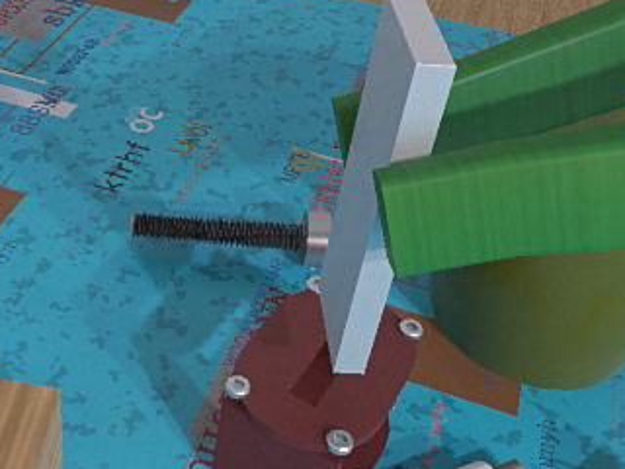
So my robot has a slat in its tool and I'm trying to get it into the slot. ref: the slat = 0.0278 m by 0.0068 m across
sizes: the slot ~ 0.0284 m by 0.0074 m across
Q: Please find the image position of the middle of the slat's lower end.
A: [339, 328]

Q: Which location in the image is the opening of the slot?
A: [326, 362]

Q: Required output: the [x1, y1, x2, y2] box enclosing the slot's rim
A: [287, 323, 362, 405]

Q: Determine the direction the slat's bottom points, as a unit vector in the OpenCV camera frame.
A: [-0.04, 0.76, 0.64]

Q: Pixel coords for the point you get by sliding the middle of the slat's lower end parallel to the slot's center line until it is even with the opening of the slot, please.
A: [326, 377]

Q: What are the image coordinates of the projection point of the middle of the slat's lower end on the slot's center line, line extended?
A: [338, 312]

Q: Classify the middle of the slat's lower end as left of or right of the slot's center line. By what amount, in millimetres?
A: right, 1.0 mm

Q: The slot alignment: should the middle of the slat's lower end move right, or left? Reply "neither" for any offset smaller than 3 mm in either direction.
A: neither

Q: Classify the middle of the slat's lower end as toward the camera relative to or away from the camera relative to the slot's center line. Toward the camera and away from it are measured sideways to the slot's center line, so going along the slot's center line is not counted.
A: toward

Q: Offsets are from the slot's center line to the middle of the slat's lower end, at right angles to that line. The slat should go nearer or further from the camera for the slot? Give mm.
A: Further, 4.9 mm.

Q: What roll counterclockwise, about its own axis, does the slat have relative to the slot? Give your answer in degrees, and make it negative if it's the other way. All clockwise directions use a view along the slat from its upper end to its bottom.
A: 33
